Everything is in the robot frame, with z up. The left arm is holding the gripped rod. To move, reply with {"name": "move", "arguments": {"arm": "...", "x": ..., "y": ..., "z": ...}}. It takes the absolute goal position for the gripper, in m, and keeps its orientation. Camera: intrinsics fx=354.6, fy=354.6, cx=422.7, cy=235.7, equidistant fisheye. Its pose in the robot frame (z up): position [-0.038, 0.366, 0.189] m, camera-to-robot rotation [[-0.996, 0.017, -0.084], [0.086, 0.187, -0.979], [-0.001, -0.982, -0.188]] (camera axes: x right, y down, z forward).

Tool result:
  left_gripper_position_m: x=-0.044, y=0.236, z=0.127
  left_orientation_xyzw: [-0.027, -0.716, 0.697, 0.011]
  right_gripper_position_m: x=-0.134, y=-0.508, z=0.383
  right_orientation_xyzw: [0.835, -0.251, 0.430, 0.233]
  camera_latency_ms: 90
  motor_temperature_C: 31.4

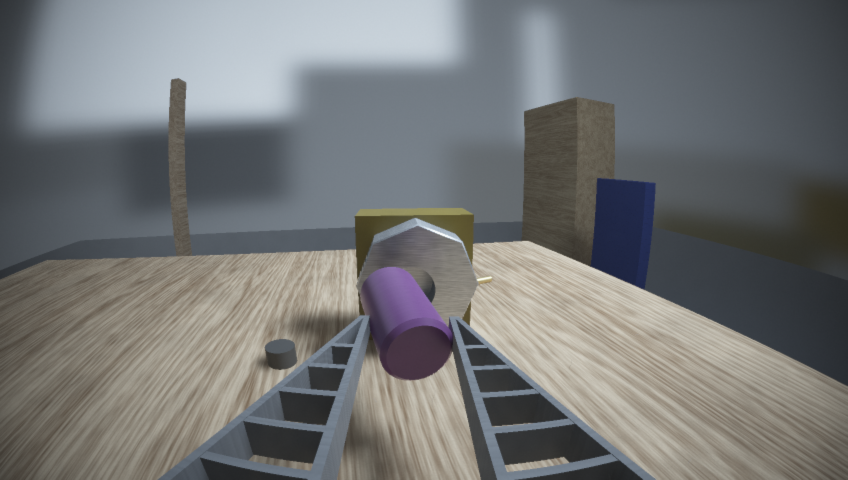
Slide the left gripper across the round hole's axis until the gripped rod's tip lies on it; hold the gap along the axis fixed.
{"name": "move", "arguments": {"arm": "left", "x": -0.056, "y": 0.236, "z": 0.116}}
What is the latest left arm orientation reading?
[-0.027, -0.716, 0.697, 0.011]
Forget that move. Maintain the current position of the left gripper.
{"name": "move", "arguments": {"arm": "left", "x": -0.044, "y": 0.236, "z": 0.127}}
